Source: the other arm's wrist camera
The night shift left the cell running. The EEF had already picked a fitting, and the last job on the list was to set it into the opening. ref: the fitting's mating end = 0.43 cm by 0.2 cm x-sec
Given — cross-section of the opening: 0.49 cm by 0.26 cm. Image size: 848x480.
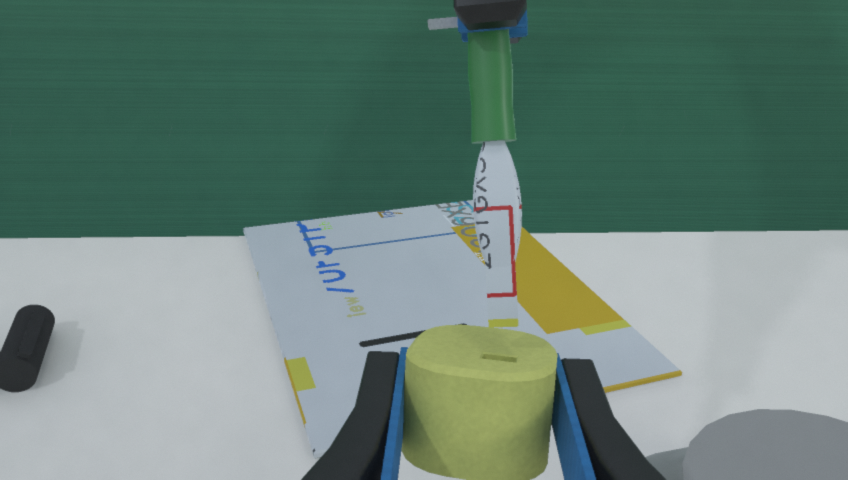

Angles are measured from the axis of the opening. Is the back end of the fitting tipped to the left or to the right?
left

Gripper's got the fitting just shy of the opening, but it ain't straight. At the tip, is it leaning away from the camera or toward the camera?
Toward
